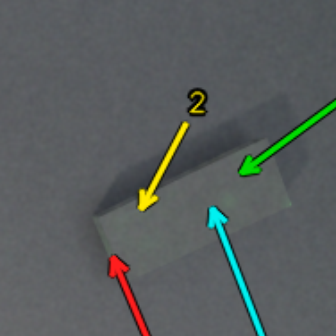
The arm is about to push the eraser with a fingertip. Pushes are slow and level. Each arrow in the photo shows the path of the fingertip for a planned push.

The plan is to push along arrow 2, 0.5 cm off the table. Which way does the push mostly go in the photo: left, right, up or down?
down

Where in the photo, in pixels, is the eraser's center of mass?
(189, 210)

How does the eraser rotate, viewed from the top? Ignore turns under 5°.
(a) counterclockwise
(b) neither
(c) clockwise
a
